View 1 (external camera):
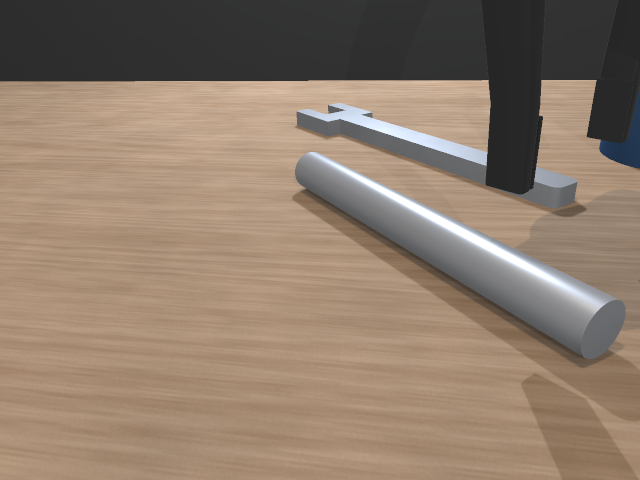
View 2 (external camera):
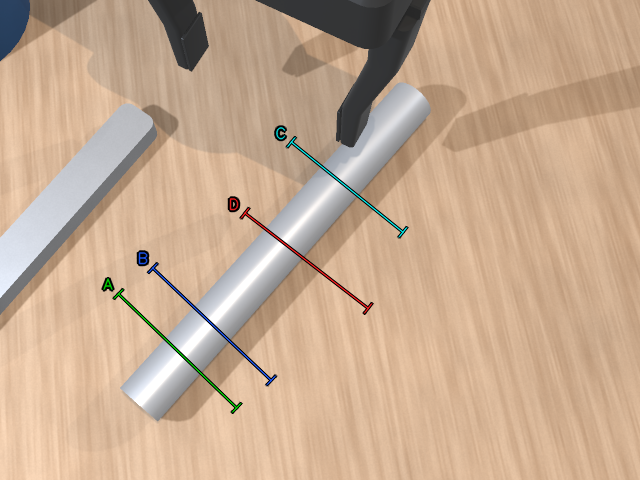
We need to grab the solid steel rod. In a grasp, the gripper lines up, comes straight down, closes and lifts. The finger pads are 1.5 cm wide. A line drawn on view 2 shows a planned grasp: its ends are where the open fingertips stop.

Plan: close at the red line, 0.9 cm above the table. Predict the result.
It's held firmly, and lifts cleanly.
